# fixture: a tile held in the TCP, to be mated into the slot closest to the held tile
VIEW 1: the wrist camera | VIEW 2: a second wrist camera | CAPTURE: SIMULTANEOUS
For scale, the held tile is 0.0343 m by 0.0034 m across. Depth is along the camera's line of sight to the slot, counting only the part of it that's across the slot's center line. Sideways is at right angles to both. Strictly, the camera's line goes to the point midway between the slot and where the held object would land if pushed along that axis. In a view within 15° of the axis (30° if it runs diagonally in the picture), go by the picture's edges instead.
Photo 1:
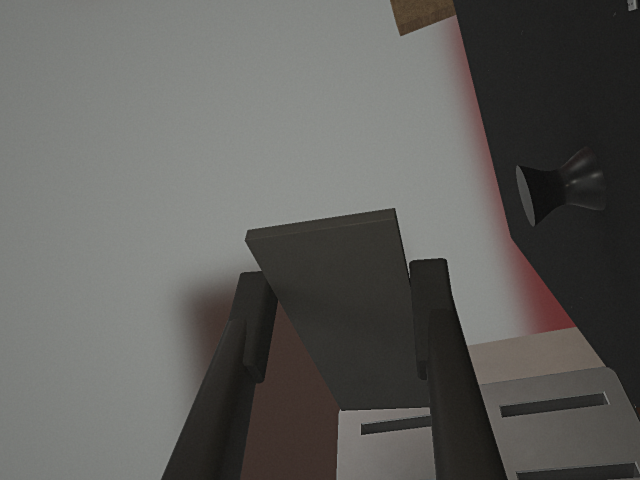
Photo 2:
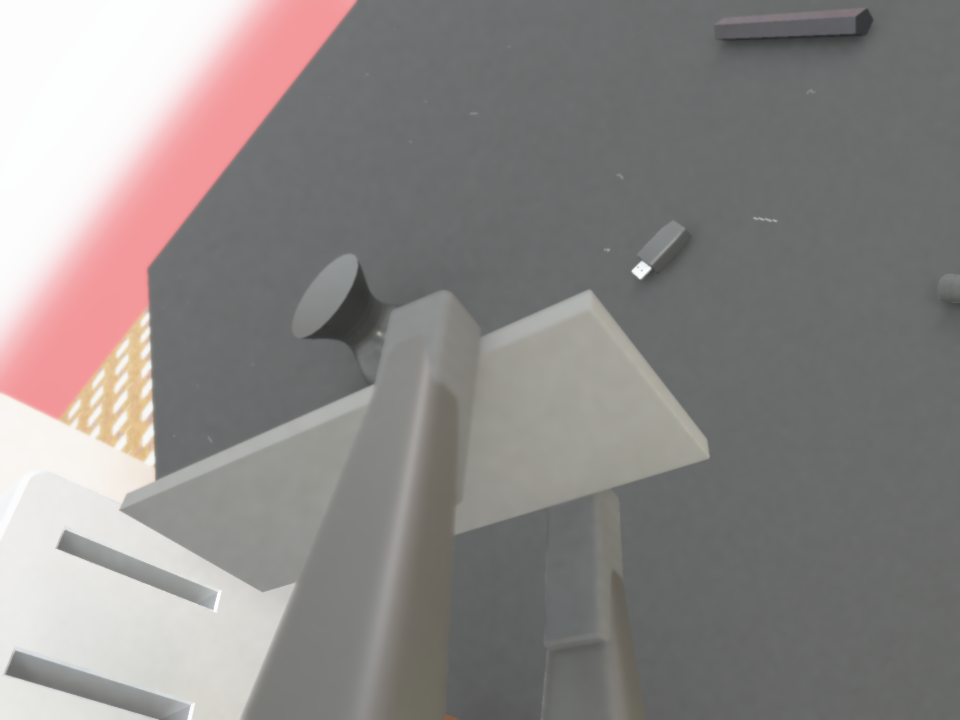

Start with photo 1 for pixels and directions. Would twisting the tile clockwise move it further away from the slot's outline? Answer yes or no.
Yes
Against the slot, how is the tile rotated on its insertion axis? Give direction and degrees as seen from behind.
Clockwise 2.4°
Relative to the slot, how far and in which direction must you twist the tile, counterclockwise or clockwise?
Twist it 2.4° counterclockwise.
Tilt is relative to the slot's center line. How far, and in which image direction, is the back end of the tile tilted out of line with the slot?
4.1° to the right
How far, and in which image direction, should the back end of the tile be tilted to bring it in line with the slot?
4.1° to the left
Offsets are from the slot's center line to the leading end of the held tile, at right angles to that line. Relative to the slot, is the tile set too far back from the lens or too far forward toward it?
Too far forward toward the lens, 3 mm.
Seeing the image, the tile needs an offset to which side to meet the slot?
The right
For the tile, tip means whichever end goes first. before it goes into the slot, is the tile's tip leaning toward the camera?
no
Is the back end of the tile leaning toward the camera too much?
Yes
